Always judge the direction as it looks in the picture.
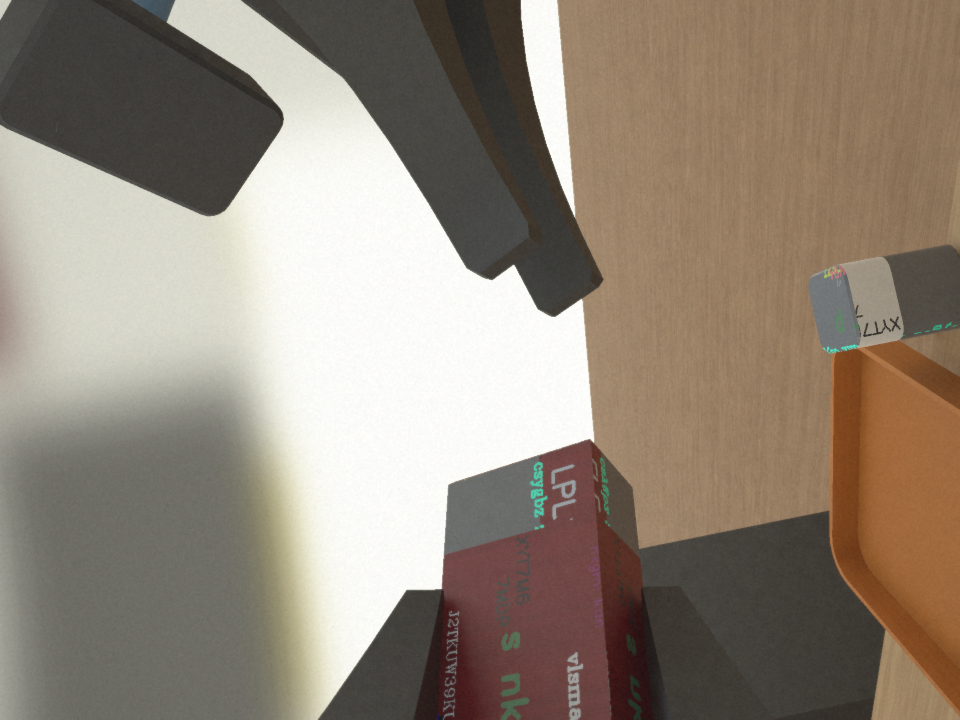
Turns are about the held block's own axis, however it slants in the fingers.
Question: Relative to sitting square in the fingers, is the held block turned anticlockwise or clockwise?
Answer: anticlockwise
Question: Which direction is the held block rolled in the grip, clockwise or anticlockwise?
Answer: anticlockwise
